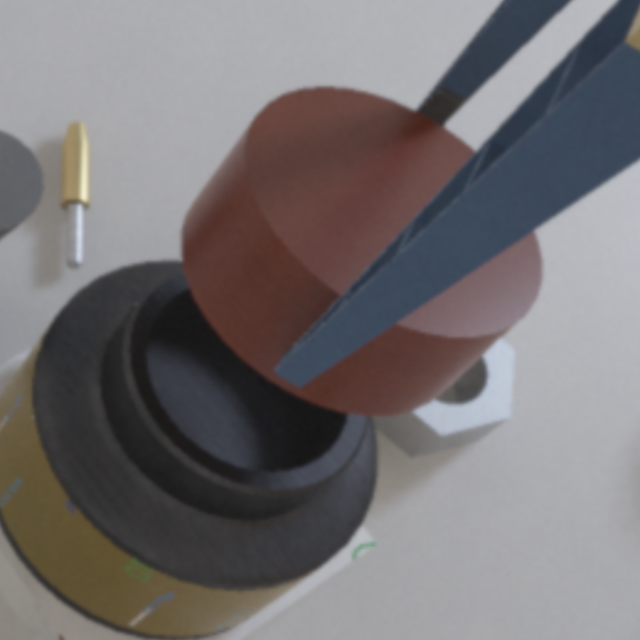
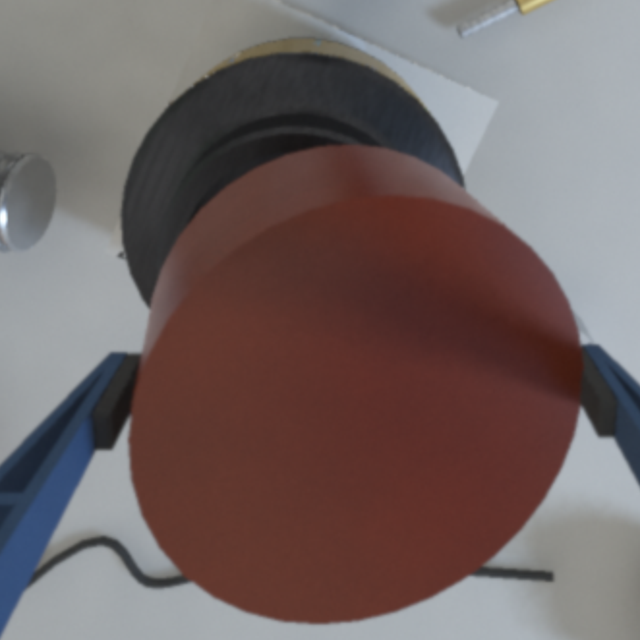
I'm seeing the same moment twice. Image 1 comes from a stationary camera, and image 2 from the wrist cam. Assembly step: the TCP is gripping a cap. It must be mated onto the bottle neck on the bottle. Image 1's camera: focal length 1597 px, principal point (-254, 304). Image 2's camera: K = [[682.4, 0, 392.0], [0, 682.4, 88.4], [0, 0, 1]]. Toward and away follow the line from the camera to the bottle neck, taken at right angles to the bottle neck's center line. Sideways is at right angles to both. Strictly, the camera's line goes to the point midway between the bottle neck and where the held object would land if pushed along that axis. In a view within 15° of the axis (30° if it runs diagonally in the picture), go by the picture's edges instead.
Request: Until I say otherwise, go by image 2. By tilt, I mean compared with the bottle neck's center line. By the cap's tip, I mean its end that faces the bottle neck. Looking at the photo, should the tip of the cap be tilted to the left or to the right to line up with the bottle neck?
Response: To the right.
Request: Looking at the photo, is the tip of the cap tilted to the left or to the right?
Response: To the left.
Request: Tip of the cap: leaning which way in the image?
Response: Left
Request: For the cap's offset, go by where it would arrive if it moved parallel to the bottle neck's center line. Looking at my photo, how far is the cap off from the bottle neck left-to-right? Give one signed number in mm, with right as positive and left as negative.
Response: +8.4 mm
